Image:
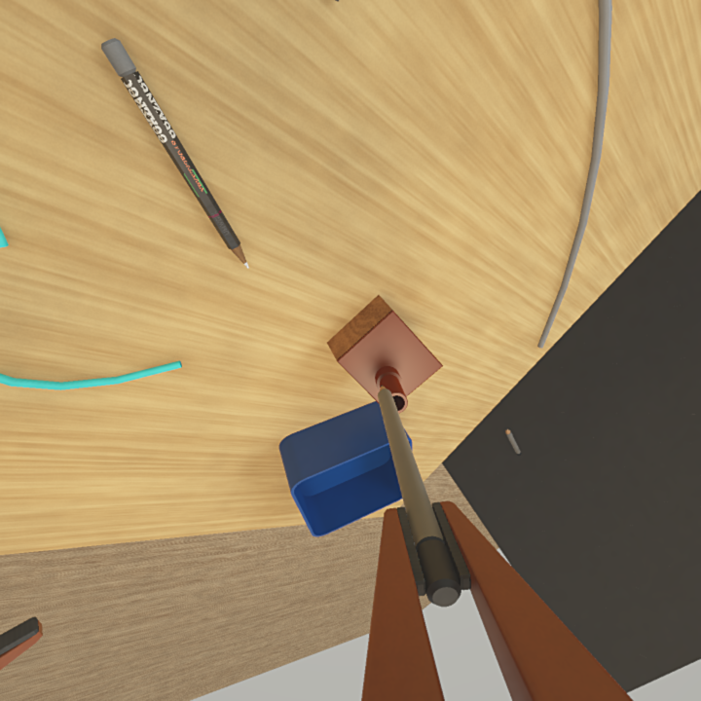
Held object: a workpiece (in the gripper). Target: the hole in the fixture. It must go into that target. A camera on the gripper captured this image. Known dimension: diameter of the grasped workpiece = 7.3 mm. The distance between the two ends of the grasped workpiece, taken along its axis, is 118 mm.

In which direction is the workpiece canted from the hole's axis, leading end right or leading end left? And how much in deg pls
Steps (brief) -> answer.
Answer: Leading end at (381, 385)
50 mm back along its center line: (395, 431)
If it were straight, that would be at (394, 431)
The difference has a component of 0.7 px right
At about 2.48 px/mm, that's 0.7 / 2.48 = 0.3 mm
Its tail end leans asin(0.3 / 50) = 0° that way
Answer: 0°

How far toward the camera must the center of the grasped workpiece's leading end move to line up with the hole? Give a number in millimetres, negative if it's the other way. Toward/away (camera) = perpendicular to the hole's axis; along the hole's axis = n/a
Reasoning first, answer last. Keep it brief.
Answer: Leading end at (381, 385), hole at (396, 403)
Gap along the axis ≈ 10.5 mm
Pushed straight in, it lands at (379, 379)
Its miss has a component of 28.2 px toward the camera
Scale that way ≈ 1.58 px/mm
Offset = 28.2 / 1.58 = 17.8 mm
Answer: -17.8
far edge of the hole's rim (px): (398, 410)
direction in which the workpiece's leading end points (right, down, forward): [-0.02, -0.26, 0.96]
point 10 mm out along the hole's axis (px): (398, 410)
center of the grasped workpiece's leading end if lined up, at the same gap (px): (399, 411)
